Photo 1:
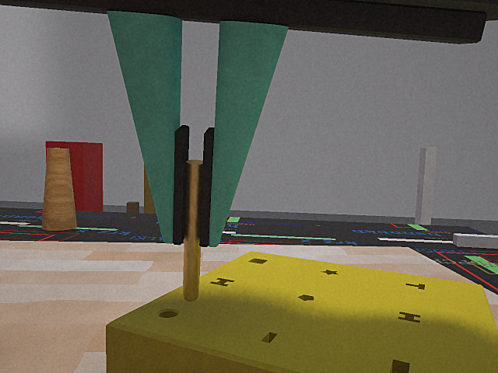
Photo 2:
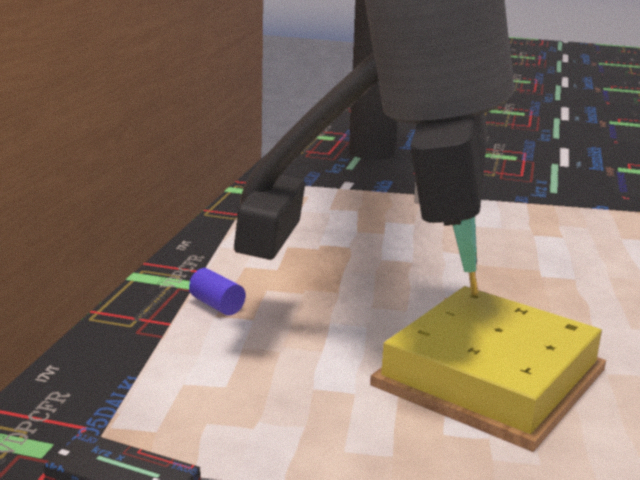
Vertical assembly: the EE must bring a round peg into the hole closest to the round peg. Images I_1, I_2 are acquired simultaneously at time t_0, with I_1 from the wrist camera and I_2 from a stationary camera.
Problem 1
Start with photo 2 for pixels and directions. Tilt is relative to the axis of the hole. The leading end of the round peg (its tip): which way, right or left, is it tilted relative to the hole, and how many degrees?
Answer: Right, 13°
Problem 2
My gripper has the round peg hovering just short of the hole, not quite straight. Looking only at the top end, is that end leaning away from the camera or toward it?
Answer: Toward the camera.
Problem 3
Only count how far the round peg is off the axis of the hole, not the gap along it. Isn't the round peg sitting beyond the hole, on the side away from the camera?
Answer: No
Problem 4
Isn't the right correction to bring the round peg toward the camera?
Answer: No
